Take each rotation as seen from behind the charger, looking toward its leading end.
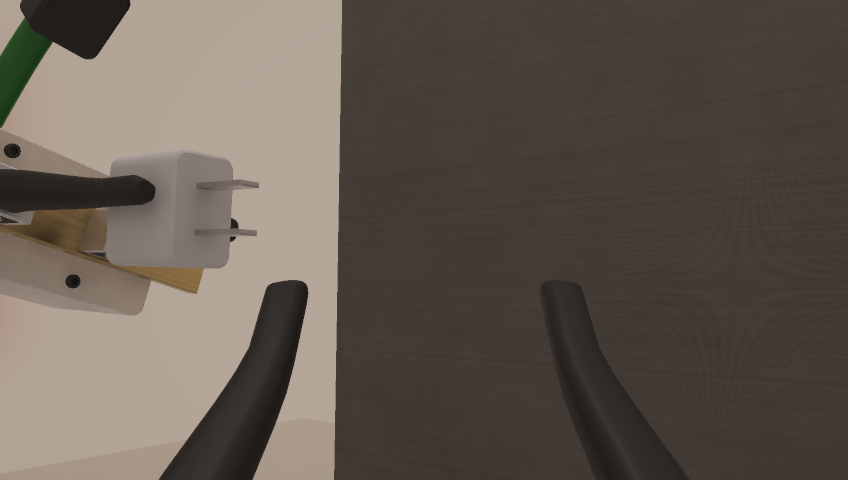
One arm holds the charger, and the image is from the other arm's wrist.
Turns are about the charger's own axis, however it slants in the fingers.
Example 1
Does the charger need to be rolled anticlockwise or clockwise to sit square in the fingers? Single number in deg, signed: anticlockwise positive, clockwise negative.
15
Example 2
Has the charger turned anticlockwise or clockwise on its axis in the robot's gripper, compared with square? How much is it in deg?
15° clockwise
